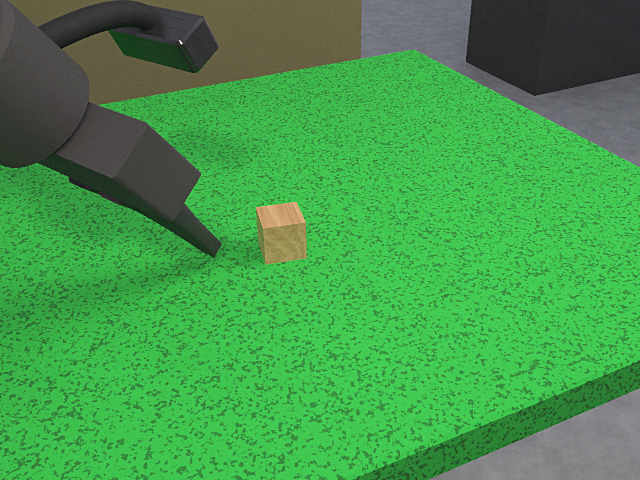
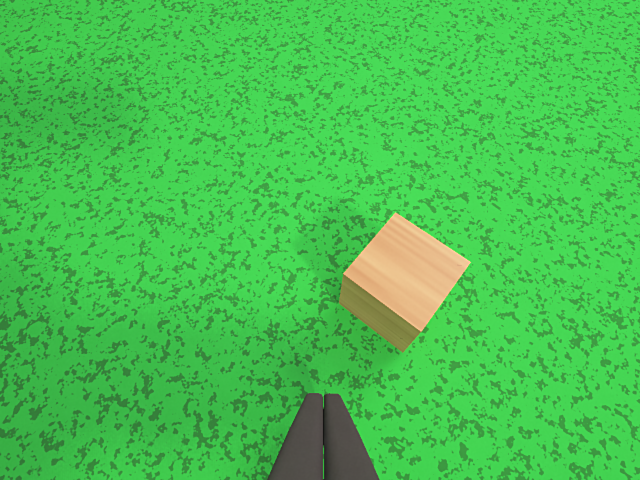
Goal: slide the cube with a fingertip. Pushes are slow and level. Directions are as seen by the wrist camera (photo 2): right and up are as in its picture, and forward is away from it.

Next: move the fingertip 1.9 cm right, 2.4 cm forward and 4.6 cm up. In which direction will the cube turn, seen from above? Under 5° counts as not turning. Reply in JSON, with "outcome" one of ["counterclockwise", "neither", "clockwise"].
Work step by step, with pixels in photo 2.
The push goes from [322, 407] to [372, 261].
In photo 2, it goes mostly up.
The center of mass is at [399, 284].
The push's line passes left of the center of mass.
Pushing up, left of the center of mass, turns it clockwise.
Answer: {"outcome": "clockwise"}
